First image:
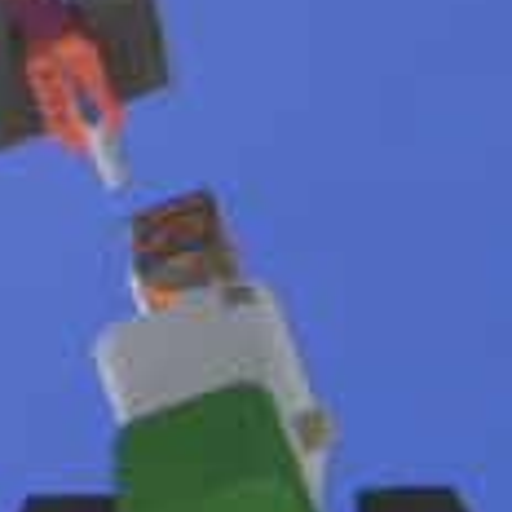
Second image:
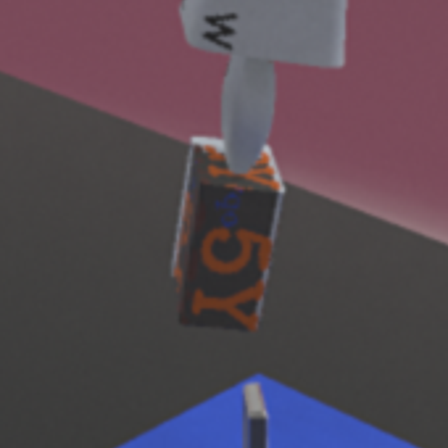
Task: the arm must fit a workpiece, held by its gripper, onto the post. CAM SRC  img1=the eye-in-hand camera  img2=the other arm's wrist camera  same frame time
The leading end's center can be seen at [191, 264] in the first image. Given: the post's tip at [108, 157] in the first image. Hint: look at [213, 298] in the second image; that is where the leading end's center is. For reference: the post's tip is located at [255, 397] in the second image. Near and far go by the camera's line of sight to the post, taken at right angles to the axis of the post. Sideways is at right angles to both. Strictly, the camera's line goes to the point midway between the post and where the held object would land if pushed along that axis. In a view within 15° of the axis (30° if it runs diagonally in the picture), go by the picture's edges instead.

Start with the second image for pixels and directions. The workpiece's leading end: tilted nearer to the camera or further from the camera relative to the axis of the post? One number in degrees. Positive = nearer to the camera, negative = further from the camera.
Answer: -5

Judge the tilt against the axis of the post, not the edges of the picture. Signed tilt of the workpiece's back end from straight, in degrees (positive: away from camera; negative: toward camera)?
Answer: -5°

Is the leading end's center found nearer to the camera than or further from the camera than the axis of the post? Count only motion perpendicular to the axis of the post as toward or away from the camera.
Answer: Further

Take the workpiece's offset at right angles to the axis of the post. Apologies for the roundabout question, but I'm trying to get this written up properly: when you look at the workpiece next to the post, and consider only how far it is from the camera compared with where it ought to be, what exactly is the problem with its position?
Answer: It's too far from the camera

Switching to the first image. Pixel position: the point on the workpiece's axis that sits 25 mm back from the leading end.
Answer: [206, 359]

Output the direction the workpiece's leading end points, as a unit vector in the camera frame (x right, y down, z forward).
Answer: [-0.10, -0.21, 0.97]

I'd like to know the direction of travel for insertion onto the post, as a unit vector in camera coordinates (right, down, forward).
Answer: [-0.26, -0.25, 0.93]

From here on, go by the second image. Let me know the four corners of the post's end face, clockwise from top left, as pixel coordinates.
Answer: [244, 383], [258, 382], [265, 412], [251, 413]

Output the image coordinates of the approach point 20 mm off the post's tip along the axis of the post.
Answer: [256, 235]

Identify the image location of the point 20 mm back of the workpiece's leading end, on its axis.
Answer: [239, 147]

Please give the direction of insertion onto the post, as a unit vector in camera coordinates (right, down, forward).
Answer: [-0.01, 0.94, 0.34]

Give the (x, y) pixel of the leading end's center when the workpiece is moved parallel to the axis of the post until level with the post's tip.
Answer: [213, 356]

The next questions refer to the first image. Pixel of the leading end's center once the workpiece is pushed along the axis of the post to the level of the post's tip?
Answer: [175, 236]

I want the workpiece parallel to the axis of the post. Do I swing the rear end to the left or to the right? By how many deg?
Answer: Right, 7°

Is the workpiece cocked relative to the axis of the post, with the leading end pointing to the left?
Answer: No

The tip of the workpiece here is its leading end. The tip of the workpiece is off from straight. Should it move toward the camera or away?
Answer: toward

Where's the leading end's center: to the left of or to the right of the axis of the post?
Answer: Right
